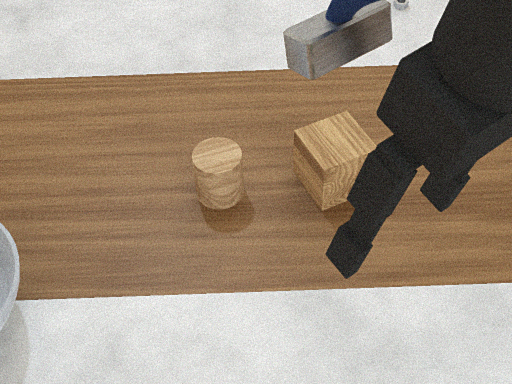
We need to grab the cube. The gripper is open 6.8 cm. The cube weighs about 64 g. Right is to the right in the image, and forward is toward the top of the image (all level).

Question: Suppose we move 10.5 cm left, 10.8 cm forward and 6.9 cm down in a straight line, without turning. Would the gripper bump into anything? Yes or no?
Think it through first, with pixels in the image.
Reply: Path of the gripper's tip: [389, 229] to [225, 175]
Height above the table: 10.9 cm to 4.0 cm
Nothing is in the way.
Answer: No
